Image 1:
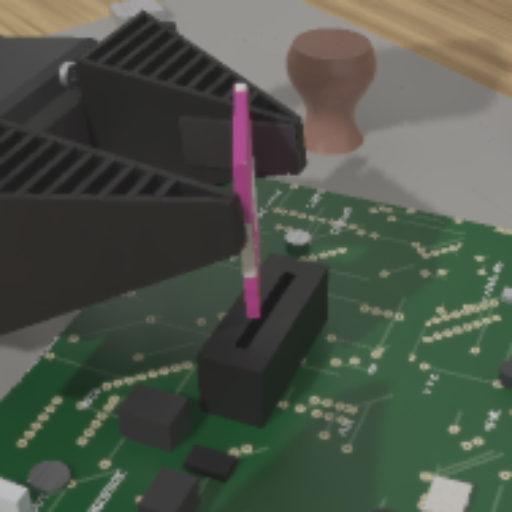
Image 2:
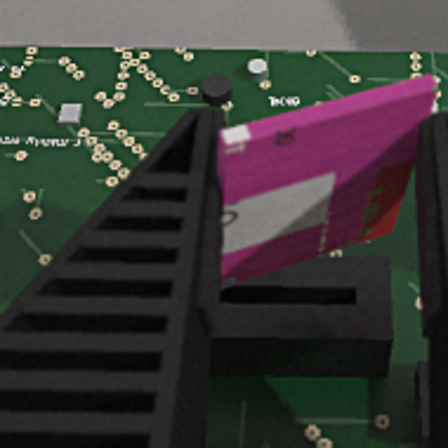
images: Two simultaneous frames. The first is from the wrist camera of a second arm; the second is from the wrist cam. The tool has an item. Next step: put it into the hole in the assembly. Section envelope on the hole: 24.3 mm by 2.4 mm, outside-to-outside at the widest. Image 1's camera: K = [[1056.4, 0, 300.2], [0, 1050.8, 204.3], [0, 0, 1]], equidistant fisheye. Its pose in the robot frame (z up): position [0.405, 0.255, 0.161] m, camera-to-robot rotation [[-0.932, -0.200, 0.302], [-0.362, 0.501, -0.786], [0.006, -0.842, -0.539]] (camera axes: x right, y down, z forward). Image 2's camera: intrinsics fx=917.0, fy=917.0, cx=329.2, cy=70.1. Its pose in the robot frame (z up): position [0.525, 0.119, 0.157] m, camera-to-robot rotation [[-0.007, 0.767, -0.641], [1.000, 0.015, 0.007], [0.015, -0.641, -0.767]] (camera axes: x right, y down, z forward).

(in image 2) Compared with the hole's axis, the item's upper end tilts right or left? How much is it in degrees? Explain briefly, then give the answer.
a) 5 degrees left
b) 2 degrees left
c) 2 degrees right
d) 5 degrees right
Lower end at (306, 253)
30 mm back along its center line: (331, 119)
If it were straight, that would be at (304, 114)
The difference has a component of 26.0 px right
At about 9.5 px/mm, that's 26.0 / 9.5 = 2.7 mm
Its upper end leans asin(2.7 / 30) = 5° that way, so its lower end points left
Answer: d

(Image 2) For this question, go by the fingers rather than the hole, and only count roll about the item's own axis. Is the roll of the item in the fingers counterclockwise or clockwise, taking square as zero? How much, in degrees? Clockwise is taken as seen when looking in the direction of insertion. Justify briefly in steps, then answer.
Across its lower end, its midline runs from (218, 282) to (388, 226)
Square in the fingers, that would run from (213, 248) to (397, 259)
So it's rolled about 23° counterclockwise
Answer: counterclockwise, 23 degrees

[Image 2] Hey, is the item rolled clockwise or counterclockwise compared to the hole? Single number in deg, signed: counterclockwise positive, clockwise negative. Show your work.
Across its lower end, its midline runs from (218, 282) to (388, 226)
Matched to the hole, that would run from (213, 248) to (397, 259)
So it's rolled about 23° counterclockwise
Answer: 23

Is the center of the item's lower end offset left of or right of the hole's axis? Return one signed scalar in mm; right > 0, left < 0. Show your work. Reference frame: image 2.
Lower end at (306, 253), hole at (269, 294)
Gap along the axis ≈ 12.1 mm
Pushed straight in, it lands at (306, 295)
Its miss has a component of 37.3 px right
Scale that way ≈ 7.13 px/mm
Offset = 37.3 / 7.13 = 5.2 mm
Answer: 5.2

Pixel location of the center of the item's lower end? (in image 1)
(253, 272)

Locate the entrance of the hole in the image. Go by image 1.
(266, 308)

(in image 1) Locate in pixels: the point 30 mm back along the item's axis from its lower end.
(240, 131)

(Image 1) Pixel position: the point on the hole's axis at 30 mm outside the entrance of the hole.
(263, 171)

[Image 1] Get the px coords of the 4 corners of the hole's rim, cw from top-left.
(284, 271), (295, 274), (245, 348), (233, 345)

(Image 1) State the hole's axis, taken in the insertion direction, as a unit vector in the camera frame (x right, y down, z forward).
[-0.01, 0.84, 0.54]

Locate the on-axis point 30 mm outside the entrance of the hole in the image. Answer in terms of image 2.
(259, 176)

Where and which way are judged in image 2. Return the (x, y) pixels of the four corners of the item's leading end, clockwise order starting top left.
(215, 275), (385, 220), (391, 233), (220, 289)

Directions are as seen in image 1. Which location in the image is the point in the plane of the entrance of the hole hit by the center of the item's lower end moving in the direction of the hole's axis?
(254, 324)

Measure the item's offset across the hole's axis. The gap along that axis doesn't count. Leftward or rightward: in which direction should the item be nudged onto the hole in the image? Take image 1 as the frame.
Rightward

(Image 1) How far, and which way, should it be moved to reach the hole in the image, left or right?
2.2 mm right
